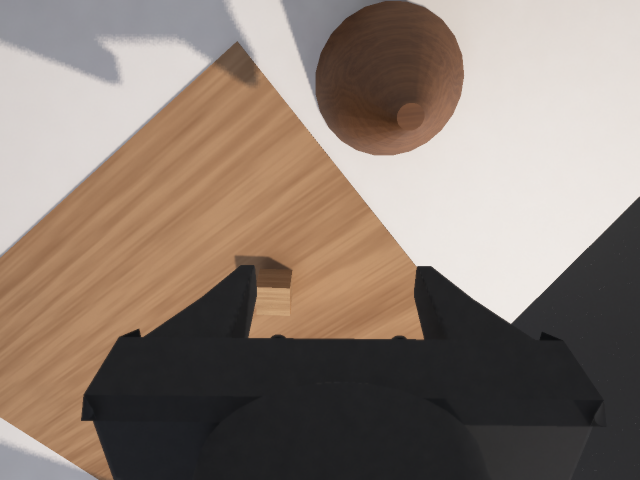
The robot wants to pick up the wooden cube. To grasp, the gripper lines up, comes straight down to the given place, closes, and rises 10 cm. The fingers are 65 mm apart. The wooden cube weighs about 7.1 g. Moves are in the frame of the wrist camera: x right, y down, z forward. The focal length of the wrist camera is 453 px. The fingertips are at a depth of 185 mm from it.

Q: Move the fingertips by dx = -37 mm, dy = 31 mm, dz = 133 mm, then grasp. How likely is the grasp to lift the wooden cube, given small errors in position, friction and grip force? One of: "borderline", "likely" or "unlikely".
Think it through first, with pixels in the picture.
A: Open fingertips: (230, 307) and (322, 308)
Their height above the table: 12 mm
Way in: clear.
The fingers overlap it by 11 mm from their tips.
Width at the pads: 22 mm
Once gripped, the pads press on it head-on.
Weight: about 7.1 g
Center of mass: (274, 292), 10 mm horizontally from the middle of where it's gripped
The pads can hold that.
Answer: likely
